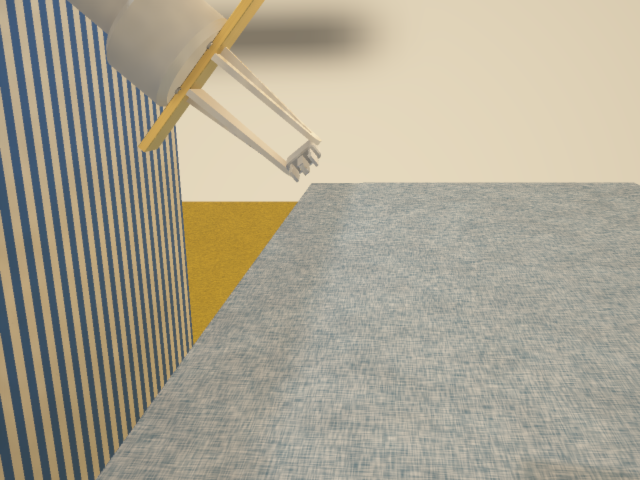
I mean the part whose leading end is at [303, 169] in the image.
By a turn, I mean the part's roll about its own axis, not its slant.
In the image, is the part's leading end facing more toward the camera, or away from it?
Toward
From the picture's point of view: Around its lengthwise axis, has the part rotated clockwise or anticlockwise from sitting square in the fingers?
Clockwise
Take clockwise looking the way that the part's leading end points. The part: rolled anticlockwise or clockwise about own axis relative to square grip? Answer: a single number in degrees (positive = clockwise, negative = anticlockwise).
-12
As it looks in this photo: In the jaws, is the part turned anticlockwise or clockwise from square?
Clockwise
